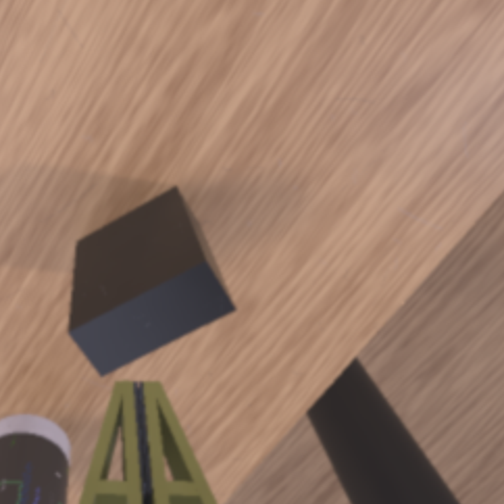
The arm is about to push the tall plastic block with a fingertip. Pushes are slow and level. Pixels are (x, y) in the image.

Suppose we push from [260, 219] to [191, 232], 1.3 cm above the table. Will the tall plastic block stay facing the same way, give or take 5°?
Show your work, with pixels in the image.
In the image, it goes mostly left.
The center of mass is at [143, 270]. Projected to the push's height, it's at [138, 242].
The push's line passes through the center of mass.
Pushing left, through the center of mass, slides it with almost no turn.
Answer: Yes.
